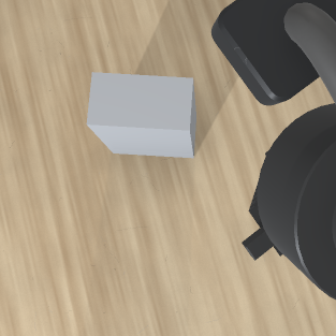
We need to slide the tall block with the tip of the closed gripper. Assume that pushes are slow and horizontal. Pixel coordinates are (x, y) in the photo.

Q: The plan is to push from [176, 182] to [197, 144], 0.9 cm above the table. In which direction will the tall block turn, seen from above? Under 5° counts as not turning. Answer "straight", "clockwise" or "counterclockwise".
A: counterclockwise
